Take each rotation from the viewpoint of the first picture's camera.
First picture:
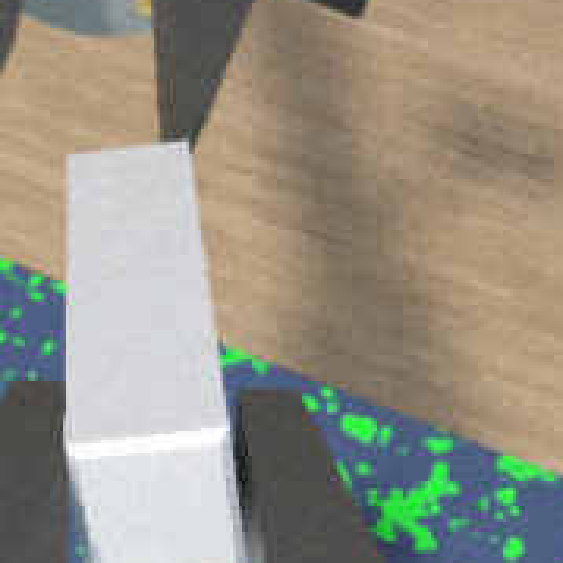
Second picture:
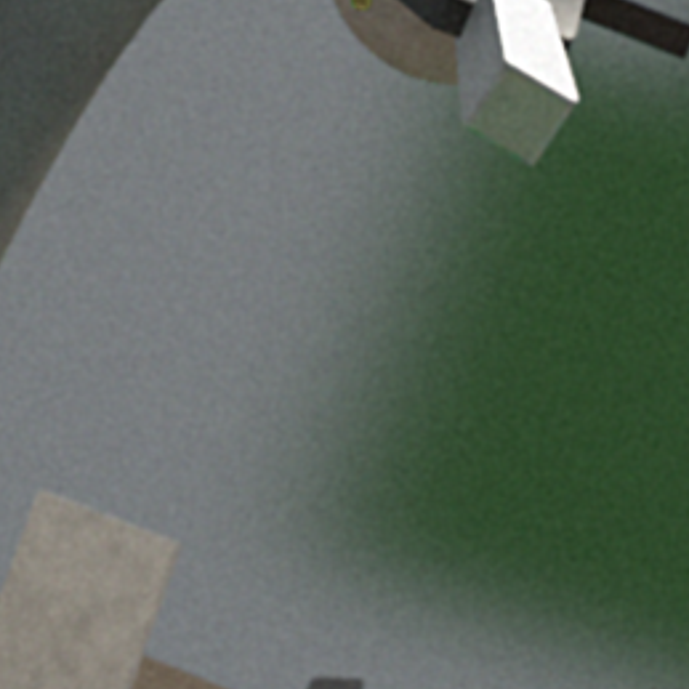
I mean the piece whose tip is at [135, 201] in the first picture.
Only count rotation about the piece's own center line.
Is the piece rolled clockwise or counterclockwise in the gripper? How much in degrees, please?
counterclockwise, 10°
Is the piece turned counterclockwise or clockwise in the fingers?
counterclockwise
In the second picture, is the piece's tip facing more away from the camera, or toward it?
toward
